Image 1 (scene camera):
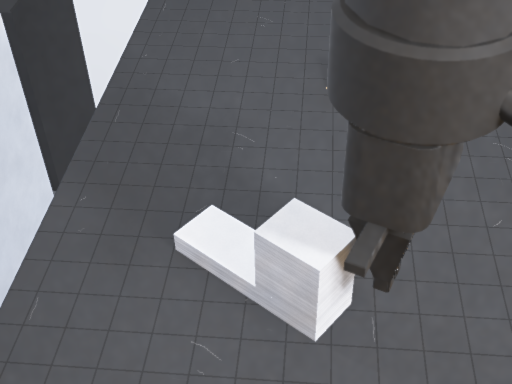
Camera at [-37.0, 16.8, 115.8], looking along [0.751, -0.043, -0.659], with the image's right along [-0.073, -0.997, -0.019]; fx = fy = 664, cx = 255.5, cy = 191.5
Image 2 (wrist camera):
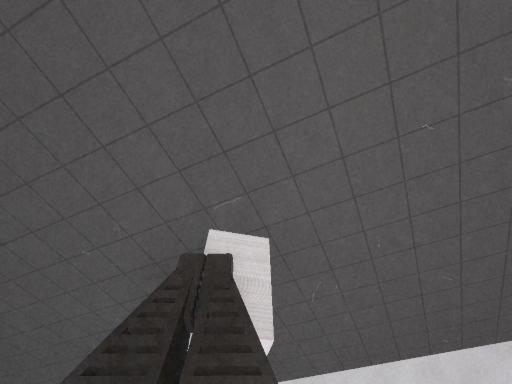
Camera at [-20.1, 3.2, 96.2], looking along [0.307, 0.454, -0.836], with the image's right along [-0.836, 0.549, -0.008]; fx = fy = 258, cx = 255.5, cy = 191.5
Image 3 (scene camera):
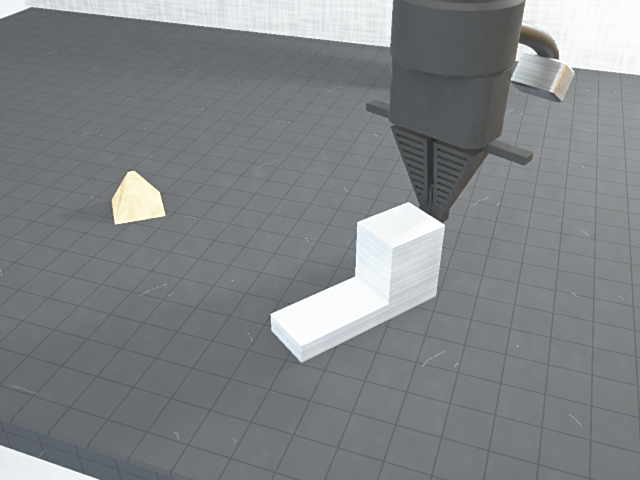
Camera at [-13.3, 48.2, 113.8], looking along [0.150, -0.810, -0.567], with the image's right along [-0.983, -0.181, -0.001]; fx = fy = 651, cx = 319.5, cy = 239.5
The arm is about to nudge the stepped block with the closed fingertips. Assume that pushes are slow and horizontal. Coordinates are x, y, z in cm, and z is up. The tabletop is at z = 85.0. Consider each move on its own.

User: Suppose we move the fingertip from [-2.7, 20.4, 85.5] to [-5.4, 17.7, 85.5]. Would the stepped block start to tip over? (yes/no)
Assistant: no

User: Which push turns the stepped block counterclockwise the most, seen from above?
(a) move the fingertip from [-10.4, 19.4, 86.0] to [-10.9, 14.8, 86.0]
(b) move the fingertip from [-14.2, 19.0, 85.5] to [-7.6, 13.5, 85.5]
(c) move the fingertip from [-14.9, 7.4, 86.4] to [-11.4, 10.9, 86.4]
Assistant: (c)
